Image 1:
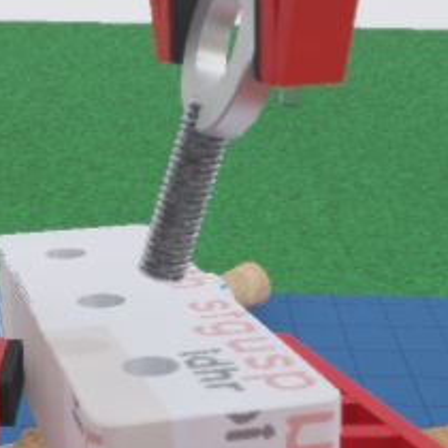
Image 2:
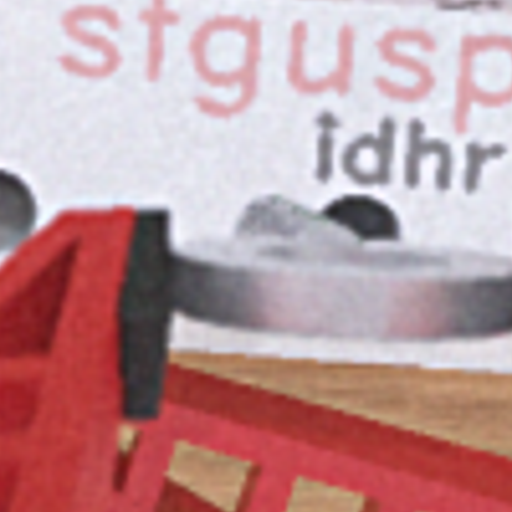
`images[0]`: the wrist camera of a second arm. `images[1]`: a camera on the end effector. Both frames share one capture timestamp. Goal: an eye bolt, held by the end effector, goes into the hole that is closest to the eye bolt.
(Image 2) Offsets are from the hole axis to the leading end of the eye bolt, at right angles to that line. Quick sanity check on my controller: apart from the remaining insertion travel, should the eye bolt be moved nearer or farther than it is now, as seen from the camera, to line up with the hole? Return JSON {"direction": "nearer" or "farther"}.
{"direction": "farther"}

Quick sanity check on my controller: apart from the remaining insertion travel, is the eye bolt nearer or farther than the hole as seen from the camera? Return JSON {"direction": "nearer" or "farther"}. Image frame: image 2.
{"direction": "nearer"}

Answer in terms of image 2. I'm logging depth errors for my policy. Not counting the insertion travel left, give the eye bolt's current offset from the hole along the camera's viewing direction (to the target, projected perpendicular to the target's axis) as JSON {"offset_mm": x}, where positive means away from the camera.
{"offset_mm": -3}

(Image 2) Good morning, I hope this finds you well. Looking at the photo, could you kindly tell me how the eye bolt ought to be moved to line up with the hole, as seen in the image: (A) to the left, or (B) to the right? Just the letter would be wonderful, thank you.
B

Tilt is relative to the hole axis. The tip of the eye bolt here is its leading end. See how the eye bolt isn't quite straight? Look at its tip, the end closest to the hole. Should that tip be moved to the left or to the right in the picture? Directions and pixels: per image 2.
Right

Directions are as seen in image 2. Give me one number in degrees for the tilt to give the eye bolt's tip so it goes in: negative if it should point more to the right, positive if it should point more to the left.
-10.1°

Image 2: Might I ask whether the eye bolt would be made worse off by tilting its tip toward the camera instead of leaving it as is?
No

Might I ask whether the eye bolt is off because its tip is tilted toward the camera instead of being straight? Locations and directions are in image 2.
No
